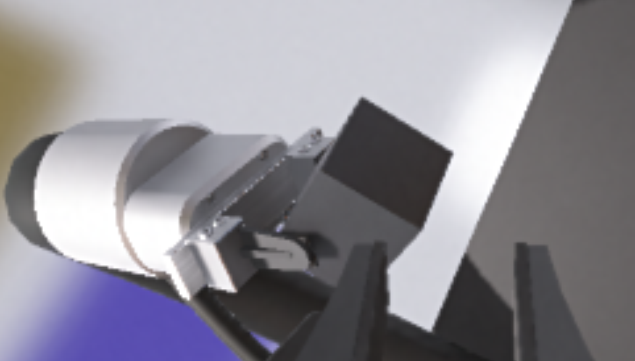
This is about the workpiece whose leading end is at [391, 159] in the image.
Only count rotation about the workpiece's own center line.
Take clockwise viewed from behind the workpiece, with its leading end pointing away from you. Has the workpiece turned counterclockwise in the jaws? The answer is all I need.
no
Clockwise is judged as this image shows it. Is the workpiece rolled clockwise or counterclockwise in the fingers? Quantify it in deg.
counterclockwise, 15°
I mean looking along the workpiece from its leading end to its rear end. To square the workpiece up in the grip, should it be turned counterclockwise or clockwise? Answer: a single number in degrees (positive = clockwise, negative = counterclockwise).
15
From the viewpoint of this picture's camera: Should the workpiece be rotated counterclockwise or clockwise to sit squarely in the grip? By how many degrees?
clockwise, 15°
